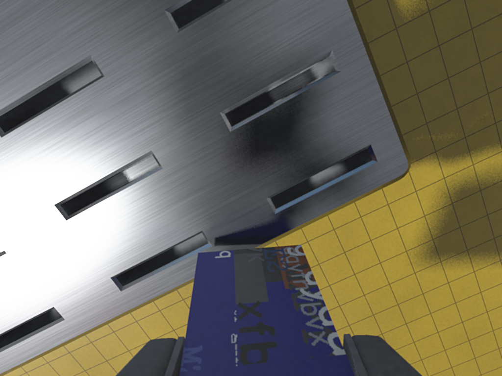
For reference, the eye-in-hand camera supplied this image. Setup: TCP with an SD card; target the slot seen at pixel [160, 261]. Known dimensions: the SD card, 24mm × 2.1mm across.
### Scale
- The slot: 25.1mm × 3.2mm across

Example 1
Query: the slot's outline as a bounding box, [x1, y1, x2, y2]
[114, 234, 208, 288]
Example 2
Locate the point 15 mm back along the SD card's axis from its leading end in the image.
(256, 303)
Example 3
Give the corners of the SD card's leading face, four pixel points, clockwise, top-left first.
(198, 252), (300, 244), (300, 251), (199, 259)
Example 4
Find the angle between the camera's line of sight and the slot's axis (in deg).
34
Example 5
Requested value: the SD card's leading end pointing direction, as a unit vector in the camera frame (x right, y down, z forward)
[-0.09, -0.41, 0.91]
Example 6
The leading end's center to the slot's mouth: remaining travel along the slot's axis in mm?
3.0 mm
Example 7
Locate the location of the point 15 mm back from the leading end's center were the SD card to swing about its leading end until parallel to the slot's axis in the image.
(252, 292)
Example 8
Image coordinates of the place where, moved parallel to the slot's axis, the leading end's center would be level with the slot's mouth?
(249, 245)
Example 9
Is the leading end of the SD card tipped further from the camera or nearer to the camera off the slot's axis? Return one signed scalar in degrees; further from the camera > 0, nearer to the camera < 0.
-8
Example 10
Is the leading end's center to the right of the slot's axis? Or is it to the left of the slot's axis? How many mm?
20.1 mm right
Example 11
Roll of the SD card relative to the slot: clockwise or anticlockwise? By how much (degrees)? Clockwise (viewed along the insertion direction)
26 degrees clockwise
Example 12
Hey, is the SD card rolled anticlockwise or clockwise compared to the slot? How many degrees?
26 degrees clockwise
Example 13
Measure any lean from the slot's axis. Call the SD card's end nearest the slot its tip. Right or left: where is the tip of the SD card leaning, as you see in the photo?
left
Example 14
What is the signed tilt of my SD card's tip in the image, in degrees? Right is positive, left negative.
-5°
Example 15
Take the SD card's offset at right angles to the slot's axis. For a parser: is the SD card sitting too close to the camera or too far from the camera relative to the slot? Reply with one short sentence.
It is too close to the camera.
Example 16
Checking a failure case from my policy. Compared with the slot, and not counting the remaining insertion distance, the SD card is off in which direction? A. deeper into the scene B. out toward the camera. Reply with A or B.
B
